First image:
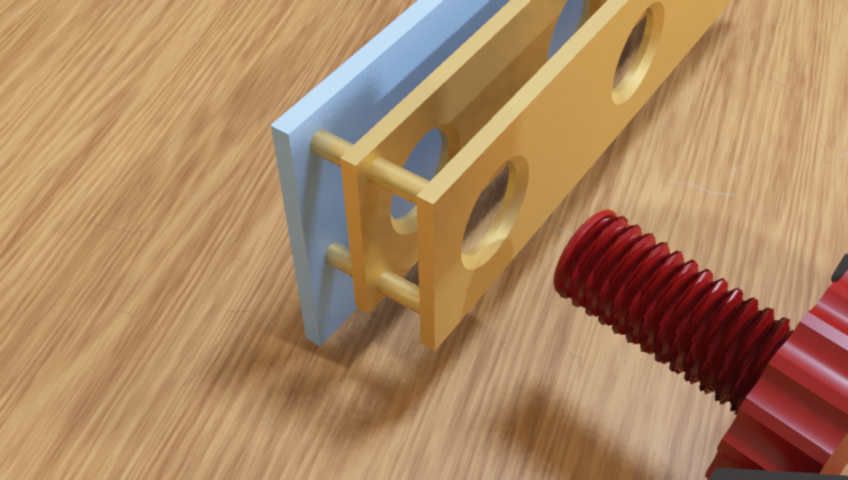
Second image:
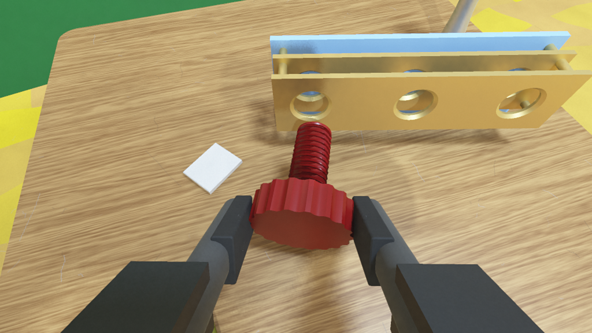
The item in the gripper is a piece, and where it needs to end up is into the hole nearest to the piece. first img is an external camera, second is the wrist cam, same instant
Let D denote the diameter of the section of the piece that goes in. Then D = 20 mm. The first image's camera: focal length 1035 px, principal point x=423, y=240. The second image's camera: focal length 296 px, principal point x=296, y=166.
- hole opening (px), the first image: x=496, y=213
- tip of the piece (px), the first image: x=582, y=250
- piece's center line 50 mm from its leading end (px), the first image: x=814, y=400
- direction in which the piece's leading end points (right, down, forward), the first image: [-0.72, -0.51, 0.47]
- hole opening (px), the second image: x=311, y=106
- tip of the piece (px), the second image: x=314, y=132
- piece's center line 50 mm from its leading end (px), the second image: x=302, y=214
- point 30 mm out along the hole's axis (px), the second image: x=312, y=147
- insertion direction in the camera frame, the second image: [0.00, -0.84, 0.54]
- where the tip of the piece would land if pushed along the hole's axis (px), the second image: x=313, y=107
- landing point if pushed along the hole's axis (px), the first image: x=499, y=210

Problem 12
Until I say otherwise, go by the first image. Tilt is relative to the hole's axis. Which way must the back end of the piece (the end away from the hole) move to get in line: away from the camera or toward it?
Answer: Away from the camera

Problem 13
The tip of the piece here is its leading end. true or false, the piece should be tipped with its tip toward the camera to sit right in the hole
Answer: true

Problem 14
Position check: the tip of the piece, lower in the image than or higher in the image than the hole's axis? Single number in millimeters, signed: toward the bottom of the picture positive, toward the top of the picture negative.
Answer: -0.8

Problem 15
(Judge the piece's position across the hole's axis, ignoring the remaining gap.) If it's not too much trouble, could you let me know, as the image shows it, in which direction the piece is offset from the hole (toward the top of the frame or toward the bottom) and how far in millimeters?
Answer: Toward the top of the frame, 0.8 mm

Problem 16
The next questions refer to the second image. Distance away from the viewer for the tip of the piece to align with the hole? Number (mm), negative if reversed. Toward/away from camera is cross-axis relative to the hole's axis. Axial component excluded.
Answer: -0.6

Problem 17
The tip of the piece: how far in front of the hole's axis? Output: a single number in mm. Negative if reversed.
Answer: -0.6
